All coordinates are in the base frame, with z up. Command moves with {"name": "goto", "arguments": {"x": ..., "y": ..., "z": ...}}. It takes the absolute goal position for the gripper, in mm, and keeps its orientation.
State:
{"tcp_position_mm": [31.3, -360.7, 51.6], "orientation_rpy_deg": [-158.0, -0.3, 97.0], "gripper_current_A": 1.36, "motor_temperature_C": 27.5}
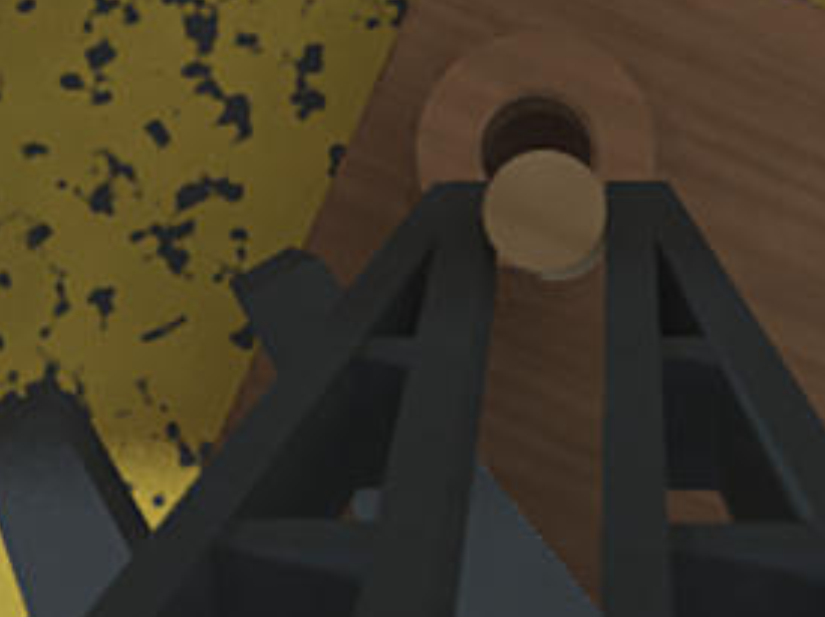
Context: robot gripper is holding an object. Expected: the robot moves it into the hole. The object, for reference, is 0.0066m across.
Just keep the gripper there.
{"name": "goto", "arguments": {"x": 31.3, "y": -360.7, "z": 51.6}}
